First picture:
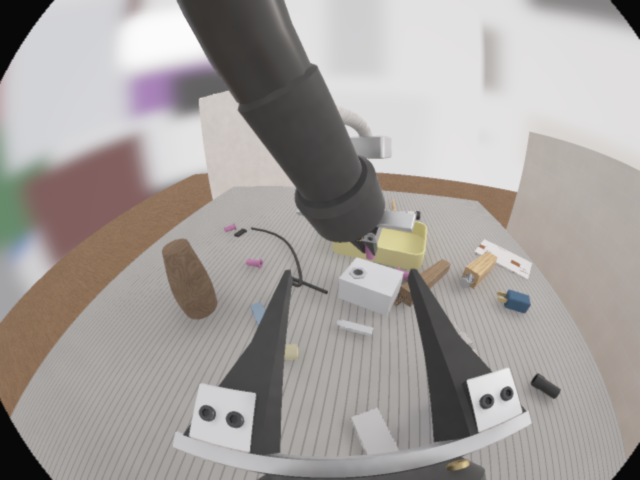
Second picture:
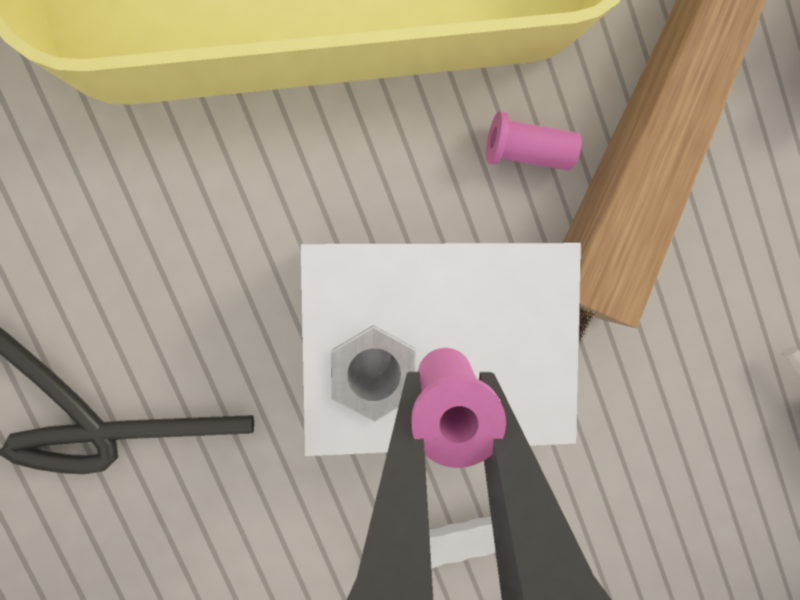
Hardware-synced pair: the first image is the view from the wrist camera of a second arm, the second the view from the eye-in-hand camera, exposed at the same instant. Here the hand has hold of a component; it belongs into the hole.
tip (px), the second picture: (444, 373)
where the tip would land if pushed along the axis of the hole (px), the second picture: (425, 352)
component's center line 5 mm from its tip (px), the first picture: (370, 253)
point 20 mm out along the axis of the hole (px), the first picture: (359, 258)
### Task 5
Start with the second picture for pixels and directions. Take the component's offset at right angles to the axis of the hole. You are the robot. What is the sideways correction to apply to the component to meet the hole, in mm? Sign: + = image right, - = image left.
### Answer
-11.7 mm
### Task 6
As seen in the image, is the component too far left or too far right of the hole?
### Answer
Too far right
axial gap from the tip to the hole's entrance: 23.3 mm
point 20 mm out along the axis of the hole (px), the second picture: (381, 397)
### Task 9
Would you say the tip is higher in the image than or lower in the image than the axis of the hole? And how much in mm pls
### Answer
higher, 5.0 mm
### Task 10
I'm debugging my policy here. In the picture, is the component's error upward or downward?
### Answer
Upward
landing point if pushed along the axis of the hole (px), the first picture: (368, 272)
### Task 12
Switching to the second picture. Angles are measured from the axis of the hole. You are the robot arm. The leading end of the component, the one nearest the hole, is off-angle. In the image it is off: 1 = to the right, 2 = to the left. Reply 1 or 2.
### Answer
1
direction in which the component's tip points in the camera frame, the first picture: [0.15, 0.82, 0.55]
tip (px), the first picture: (370, 257)
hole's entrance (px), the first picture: (358, 272)
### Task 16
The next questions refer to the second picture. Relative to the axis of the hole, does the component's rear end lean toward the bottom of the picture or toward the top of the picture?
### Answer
down
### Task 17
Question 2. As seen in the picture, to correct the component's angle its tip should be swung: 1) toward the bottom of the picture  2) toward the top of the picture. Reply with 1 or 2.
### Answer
1
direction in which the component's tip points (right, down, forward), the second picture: [-0.01, -0.20, 0.98]
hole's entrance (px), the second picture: (374, 374)
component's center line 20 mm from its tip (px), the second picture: (456, 416)
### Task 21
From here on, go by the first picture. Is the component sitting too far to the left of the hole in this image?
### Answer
No
